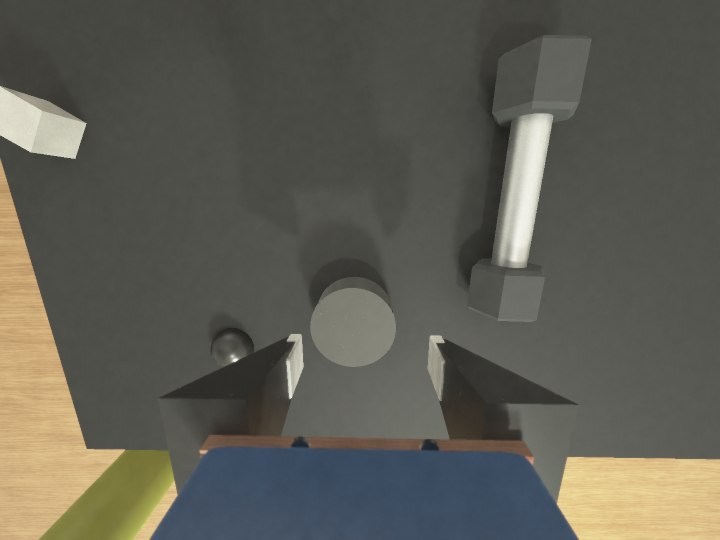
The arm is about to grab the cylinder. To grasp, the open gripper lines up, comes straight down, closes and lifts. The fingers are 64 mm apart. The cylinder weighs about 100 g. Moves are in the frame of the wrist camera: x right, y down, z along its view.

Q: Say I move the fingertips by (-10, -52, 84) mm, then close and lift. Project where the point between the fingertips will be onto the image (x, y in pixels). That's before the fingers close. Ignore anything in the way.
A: (351, 257)

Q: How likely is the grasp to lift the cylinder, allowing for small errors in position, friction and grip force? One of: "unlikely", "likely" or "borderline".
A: unlikely

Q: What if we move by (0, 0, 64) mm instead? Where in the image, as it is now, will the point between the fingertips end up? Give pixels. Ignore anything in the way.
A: (363, 326)

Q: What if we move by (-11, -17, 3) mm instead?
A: (344, 317)

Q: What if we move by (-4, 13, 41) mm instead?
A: (357, 353)

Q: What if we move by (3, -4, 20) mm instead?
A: (369, 334)

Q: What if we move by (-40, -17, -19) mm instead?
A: (276, 326)

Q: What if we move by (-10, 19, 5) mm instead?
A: (346, 383)

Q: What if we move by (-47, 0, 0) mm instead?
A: (273, 351)

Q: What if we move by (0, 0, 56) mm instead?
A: (364, 328)
